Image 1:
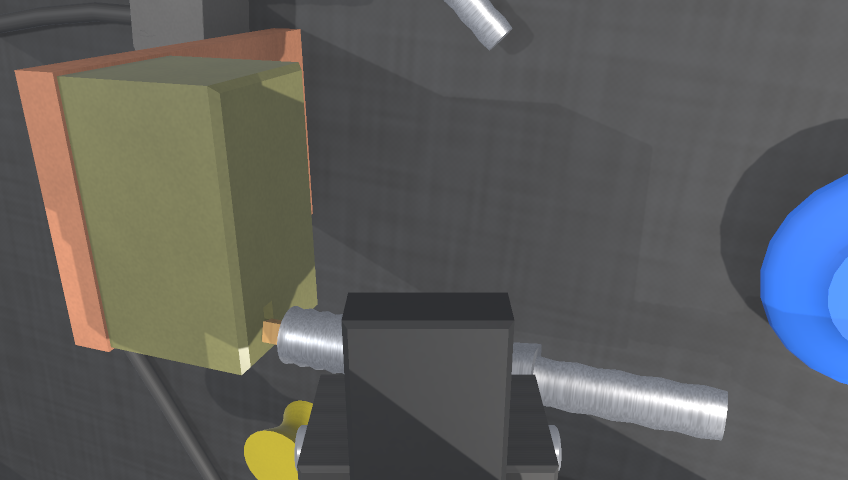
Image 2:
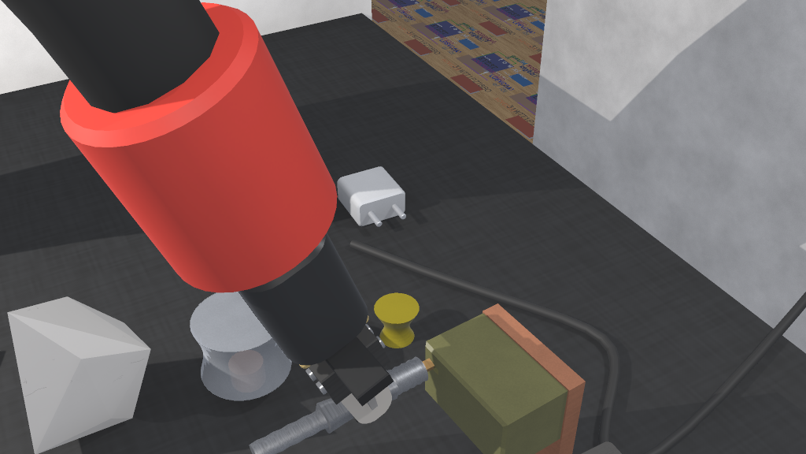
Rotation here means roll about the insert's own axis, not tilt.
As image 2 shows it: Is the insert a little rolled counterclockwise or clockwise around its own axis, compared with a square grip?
clockwise
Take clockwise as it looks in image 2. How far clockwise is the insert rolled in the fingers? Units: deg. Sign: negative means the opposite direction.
16
